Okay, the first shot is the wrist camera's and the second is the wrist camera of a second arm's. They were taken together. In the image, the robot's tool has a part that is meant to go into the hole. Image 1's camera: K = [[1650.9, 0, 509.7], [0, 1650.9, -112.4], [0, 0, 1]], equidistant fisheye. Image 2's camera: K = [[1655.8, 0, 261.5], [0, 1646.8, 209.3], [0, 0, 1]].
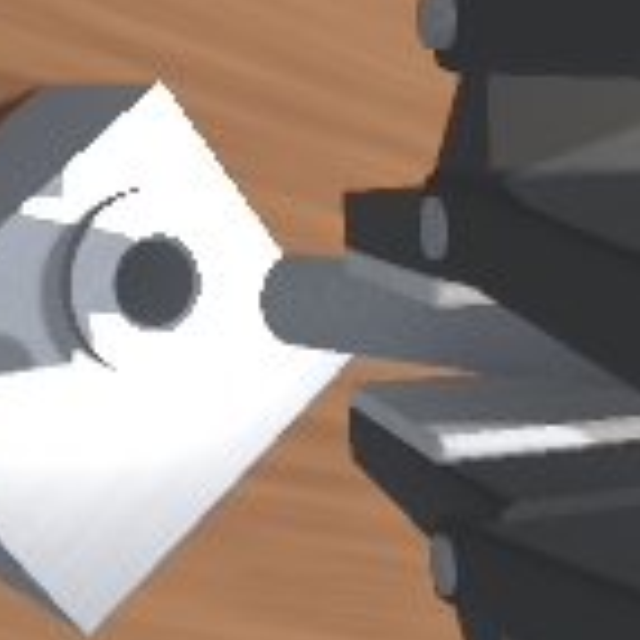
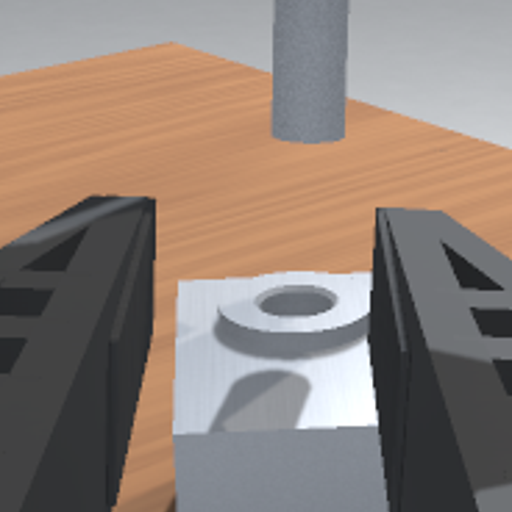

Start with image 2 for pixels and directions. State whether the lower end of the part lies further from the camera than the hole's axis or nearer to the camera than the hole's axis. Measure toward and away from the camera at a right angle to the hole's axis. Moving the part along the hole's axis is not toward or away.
Further
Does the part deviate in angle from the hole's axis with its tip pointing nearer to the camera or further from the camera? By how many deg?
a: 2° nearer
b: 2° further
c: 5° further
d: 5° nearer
d
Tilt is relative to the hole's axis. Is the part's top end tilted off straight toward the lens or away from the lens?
Away from the lens, 5 degrees.
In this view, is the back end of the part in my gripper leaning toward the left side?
No
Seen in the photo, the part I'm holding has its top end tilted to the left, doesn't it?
No
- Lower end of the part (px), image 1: (298, 298)
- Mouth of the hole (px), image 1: (157, 283)
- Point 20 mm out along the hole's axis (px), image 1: (244, 301)
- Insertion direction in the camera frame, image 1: [-0.65, 0.10, 0.76]
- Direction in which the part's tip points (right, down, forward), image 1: [-0.72, 0.11, 0.68]
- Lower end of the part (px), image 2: (308, 135)
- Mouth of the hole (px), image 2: (296, 300)
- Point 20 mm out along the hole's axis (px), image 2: (292, 169)
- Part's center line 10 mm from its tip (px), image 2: (309, 65)
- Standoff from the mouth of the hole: 23.6 mm
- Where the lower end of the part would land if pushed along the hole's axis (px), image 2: (311, 289)
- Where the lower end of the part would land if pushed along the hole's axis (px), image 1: (190, 278)
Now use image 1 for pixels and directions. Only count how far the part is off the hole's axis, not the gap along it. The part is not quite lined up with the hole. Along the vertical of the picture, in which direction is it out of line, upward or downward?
Upward
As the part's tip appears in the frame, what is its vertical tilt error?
Tip tilted down
